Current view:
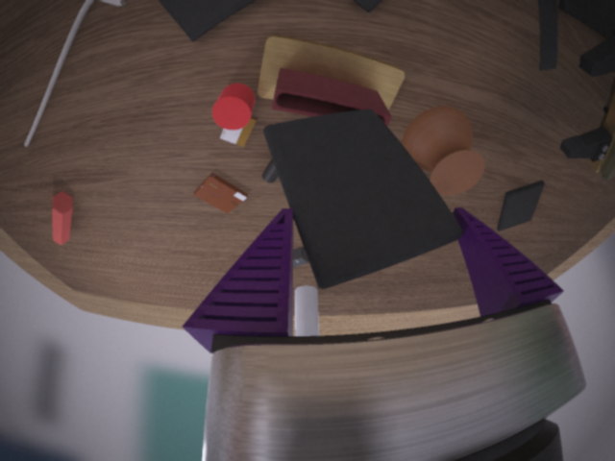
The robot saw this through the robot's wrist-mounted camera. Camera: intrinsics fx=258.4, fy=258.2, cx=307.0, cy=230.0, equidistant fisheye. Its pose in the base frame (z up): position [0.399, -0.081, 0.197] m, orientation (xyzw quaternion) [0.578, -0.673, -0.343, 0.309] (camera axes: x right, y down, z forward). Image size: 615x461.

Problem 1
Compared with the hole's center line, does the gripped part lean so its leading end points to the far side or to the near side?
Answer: Near side

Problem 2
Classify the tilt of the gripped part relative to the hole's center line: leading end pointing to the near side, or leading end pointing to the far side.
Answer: Near side

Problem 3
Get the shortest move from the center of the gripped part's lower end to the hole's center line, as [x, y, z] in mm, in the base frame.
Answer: [-0.8, -8.7, 0.0]

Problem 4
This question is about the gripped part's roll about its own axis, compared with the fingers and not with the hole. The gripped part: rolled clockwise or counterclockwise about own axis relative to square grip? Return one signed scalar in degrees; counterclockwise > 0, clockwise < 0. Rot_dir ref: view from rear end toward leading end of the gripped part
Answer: -1

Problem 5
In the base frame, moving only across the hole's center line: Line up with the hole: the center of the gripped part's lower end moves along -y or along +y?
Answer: -y

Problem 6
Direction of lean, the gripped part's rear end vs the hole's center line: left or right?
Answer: Right

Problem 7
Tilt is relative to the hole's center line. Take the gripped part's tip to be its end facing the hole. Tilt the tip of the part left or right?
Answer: Right

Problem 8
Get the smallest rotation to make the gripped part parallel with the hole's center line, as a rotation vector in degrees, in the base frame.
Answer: [-16, 7, 0]

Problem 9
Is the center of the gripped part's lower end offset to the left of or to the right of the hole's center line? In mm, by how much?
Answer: Left, 9 mm

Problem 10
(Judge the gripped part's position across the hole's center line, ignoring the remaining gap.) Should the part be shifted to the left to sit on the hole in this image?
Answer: No

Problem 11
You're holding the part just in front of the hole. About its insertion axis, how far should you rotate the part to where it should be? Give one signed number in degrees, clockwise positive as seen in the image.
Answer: +14°

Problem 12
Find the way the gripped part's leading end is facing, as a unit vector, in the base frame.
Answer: [0.11, 0.28, -0.95]
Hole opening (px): (333, 110)
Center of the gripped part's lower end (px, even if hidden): (321, 120)
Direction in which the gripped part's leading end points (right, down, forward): [-0.31, -0.82, 0.49]
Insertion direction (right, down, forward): [-0.02, -0.82, 0.57]
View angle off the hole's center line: 29°
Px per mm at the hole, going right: 1.6
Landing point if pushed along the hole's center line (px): (320, 111)
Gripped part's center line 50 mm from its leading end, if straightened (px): (327, 175)
